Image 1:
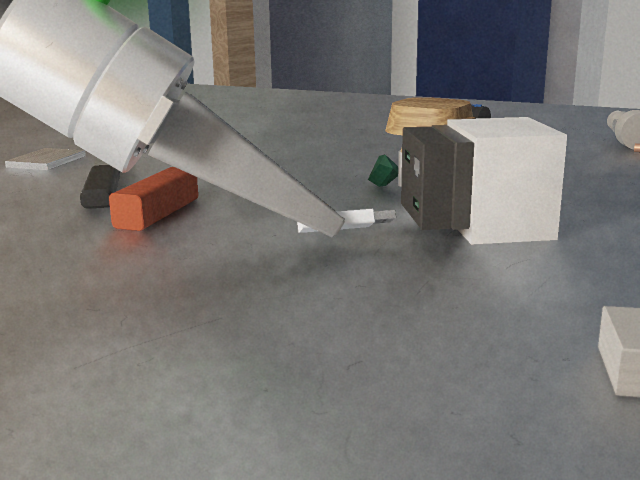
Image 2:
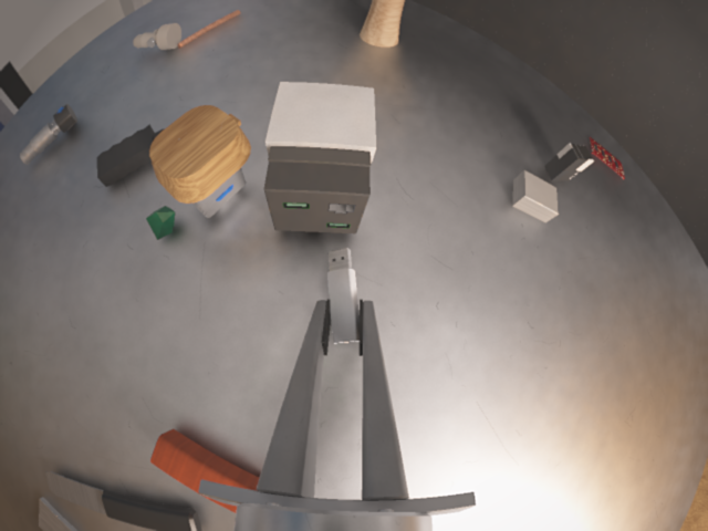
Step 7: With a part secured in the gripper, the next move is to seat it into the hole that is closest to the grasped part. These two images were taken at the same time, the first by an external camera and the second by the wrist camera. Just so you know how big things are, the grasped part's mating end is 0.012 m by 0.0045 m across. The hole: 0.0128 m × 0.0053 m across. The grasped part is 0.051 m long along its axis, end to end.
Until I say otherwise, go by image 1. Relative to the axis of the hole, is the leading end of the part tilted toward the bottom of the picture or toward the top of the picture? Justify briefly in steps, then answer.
Leading end at [392, 216]
50 mm back along its center line: [301, 223]
If it were straight, that would be at [300, 220]
The difference has a component of 3.2 px toward the bottom of the picture
At about 1.89 px/mm, that's 3.2 / 1.89 = 1.7 mm
Its back end leans asin(1.7 / 50) = 2° that way, so its leading end points toward the top of the picture
Answer: up

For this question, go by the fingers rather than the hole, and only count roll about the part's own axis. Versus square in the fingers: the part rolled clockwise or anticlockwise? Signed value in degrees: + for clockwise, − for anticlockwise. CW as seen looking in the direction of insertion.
-19

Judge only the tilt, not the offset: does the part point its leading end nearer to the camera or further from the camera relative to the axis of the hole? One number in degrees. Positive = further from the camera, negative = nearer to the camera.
5

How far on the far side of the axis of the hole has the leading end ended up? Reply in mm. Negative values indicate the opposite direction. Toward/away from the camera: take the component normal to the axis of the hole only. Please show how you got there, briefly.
Image 1: leading end at [392, 216], hole at [415, 203]
Image 2: leading end at [339, 250], hole at [338, 225]
Let g be the gap along the axis, d the offset away from image 1's camera, and s the offset downward in image 1
s ≈ 6.0 mm
In image 1 it looks 12.5 mm out along the axis: 0.97 g + 0.23 d = 12.5
In image 2 it looks 0.9 mm across the axis (right is positive): -0.97 d + 0.23 s = 0.9
Solving: g = 12.8 mm, d = 0.5 mm
Answer: 0.5

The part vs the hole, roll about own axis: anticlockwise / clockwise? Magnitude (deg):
29 degrees anticlockwise
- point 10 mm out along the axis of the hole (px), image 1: [397, 204]
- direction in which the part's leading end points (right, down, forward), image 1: [0.98, -0.09, 0.19]
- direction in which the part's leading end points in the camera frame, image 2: [-0.11, -0.96, 0.25]
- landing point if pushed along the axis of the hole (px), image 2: [339, 229]
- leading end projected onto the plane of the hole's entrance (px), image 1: [416, 215]

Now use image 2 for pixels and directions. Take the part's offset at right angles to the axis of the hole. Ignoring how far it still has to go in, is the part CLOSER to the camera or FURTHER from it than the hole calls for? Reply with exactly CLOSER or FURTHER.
FURTHER

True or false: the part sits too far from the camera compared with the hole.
True
